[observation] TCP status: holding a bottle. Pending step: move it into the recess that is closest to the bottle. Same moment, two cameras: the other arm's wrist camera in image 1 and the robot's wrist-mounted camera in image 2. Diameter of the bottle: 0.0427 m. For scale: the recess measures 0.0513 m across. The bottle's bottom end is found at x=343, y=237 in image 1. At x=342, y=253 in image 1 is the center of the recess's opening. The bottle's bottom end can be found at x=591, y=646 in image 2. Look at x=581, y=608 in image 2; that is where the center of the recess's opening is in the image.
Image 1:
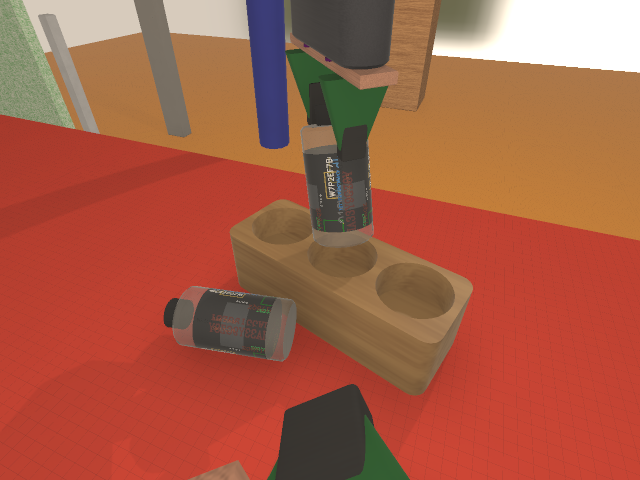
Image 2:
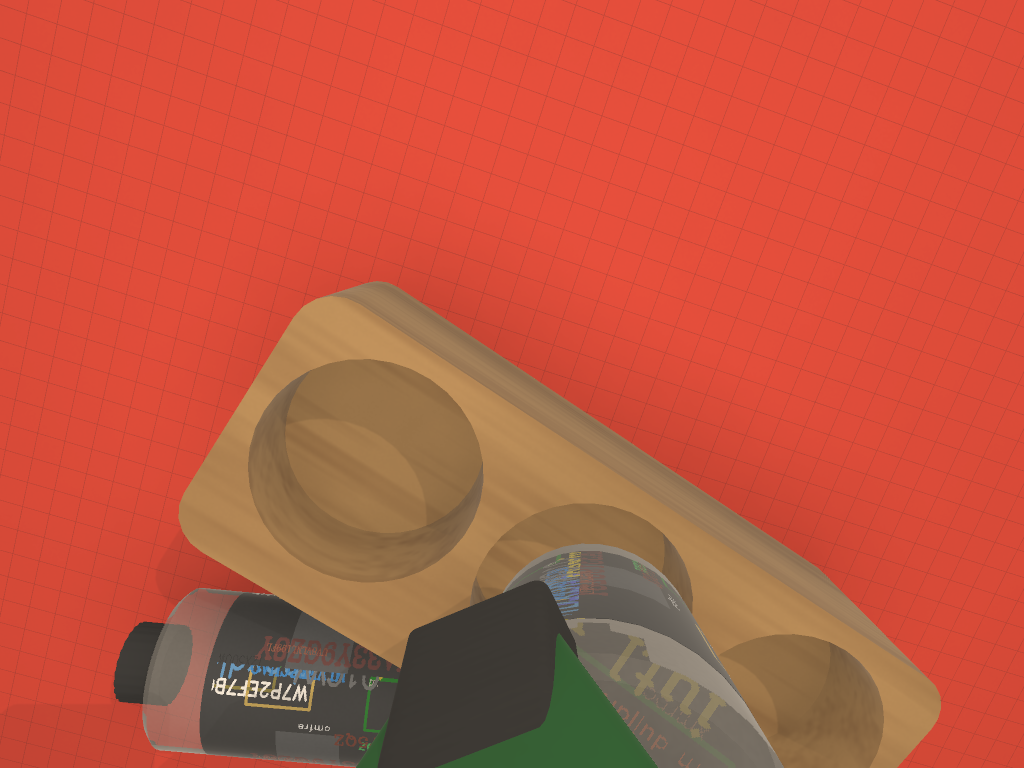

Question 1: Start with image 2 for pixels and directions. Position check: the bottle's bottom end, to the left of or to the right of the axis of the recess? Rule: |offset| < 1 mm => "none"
none
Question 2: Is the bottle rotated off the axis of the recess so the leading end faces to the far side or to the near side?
Far side
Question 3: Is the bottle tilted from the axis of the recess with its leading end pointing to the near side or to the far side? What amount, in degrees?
18° to the far side
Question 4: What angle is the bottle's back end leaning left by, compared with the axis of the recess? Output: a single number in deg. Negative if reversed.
4
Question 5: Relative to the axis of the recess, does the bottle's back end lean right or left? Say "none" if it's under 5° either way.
none
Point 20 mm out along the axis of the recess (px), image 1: x=343, y=231
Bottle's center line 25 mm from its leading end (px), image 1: x=340, y=203
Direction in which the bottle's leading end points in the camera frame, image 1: [0.11, 0.93, 0.36]
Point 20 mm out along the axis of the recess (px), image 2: x=593, y=661
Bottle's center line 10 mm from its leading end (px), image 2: x=591, y=662
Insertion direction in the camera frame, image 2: [-0.02, -0.20, 0.98]
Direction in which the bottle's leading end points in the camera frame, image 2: [0.11, 0.09, 0.99]
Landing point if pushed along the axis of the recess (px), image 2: x=582, y=608
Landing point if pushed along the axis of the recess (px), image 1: x=342, y=253
